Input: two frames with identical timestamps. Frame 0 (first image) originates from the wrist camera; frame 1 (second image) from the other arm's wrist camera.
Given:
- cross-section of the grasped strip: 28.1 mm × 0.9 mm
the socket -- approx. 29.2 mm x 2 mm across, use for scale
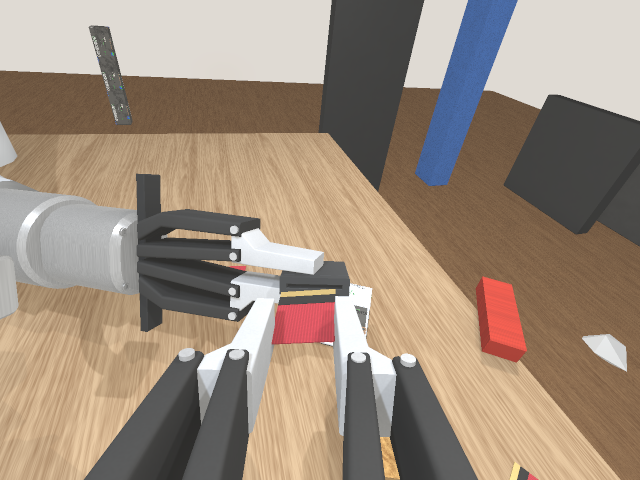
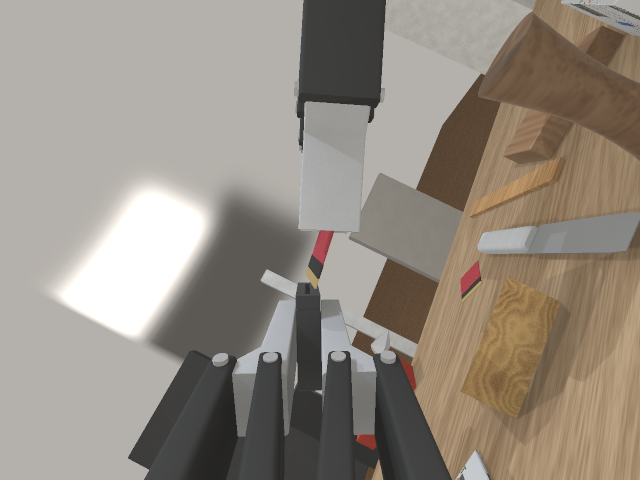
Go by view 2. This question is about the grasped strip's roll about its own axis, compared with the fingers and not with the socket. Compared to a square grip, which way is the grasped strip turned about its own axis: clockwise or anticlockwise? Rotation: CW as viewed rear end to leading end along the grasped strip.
anticlockwise
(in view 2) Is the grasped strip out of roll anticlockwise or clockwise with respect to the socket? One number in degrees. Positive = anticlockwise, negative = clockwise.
8
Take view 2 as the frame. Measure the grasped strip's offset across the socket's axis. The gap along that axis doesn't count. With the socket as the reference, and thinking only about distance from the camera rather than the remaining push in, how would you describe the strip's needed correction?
Further from the camera
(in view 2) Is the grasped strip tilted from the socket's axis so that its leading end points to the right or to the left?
left
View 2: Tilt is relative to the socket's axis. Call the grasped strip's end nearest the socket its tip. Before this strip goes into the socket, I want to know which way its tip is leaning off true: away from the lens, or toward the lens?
Away from the lens
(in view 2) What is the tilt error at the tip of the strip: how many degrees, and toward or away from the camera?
3° away from the camera
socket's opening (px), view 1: (314, 286)
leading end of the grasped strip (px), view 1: (308, 291)
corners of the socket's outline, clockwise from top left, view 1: (286, 284), (342, 285), (342, 289), (286, 287)
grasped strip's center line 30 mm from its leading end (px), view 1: (302, 335)
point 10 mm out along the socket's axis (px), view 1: (314, 293)
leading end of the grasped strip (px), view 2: (310, 280)
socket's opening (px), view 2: (307, 288)
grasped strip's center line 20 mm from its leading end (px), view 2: (324, 237)
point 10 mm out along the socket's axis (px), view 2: (307, 265)
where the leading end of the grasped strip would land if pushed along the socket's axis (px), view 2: (310, 289)
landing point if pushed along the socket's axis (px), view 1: (308, 288)
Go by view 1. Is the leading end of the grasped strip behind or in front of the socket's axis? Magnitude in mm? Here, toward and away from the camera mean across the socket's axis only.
behind, 1 mm
